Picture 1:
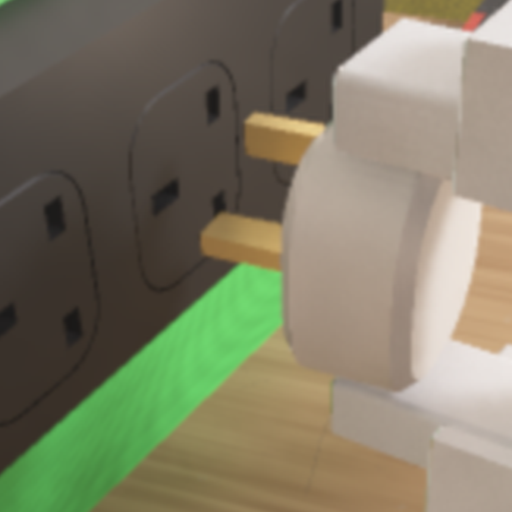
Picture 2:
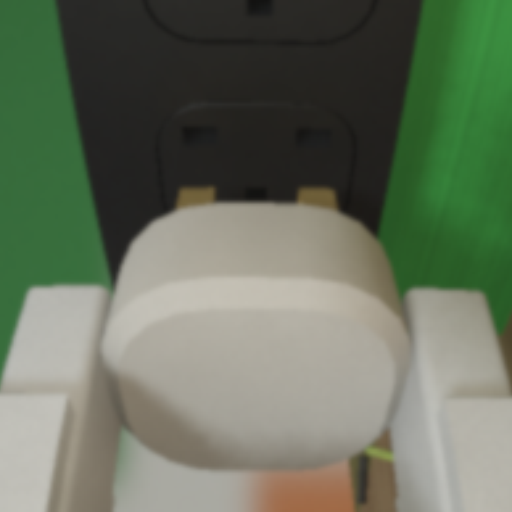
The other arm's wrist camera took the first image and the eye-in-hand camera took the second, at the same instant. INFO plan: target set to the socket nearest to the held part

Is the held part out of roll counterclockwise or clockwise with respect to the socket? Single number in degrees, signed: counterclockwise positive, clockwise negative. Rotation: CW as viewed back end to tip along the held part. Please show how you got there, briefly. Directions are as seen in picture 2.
Across its tip, its midline runs from [184, 237] to [328, 238]
Matched to the socket, that would run from [184, 237] to [328, 238]
So it's rolled about 0°
So: 0

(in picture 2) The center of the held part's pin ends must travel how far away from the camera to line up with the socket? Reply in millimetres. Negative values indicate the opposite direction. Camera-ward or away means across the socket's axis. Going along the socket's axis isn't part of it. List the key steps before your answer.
Picture 2: tip at [256, 237], socket at [255, 175]
Picture 1: tip at [227, 212], socket at [188, 179]
Let g be the gap along the axis, d the offset away from picture 2's camera, and s the offset to the right in picture 2
s ≈ 0.3 mm
In picture 2 it looks 12.3 mm out along the axis: 0.58 g + 0.81 d = 12.3
In picture 1 it looks 8.4 mm out along the axis: 0.85 g - 0.44 d + 0.3 s = 8.4
Solving: g = 12.9 mm, d = 6.0 mm
So: -6.0

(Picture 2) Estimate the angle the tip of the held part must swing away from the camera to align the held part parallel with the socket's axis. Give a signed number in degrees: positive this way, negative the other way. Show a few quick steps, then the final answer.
Tip at [256, 237]
30 mm back along its center line: [256, 343]
If it were straight, that would be at [255, 358]
The difference has a component of 14.6 px closer to the camera
At about 3.78 px/mm, that's 14.6 / 3.78 = 3.9 mm
Its back end leans asin(3.9 / 30) = 7° that way, so its tip points farther from the camera
So: -7
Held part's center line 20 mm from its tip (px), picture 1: [328, 234]
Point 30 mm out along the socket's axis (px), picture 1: [324, 219]
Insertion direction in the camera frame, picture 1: [-0.83, -0.35, 0.43]
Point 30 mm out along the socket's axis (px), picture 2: [254, 277]
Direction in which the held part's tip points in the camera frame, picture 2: [-0.02, -0.75, 0.67]
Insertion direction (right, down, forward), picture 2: [-0.01, -0.83, 0.56]
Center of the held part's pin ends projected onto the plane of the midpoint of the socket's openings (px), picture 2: [257, 197]
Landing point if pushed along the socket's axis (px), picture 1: [170, 194]

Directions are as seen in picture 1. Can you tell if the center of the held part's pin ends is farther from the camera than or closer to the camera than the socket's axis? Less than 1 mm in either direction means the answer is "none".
Closer

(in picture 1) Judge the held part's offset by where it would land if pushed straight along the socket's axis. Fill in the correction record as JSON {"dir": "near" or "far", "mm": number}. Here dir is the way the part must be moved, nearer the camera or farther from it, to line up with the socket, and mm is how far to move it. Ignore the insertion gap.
{"dir": "far", "mm": 4.6}
